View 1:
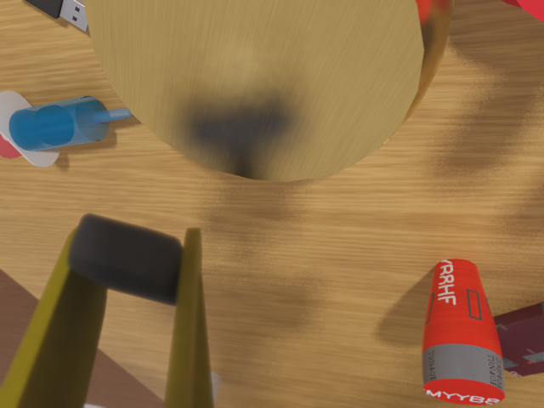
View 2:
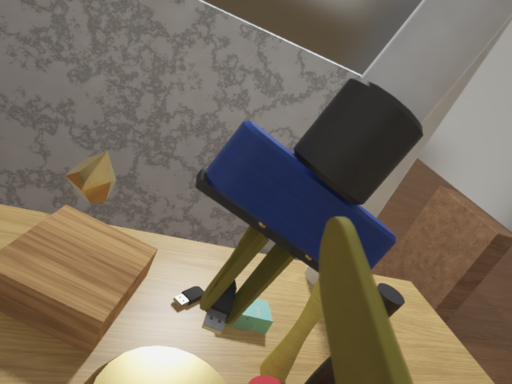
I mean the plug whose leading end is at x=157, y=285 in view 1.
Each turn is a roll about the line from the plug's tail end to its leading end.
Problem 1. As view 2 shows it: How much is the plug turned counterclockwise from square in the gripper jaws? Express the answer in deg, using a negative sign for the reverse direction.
15

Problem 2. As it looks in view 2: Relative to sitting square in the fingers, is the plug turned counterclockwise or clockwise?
counterclockwise

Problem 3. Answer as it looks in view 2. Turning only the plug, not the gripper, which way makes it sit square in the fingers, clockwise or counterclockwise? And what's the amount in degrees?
clockwise, 15°

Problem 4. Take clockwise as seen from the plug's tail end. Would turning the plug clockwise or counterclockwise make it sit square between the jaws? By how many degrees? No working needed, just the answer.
counterclockwise, 15°
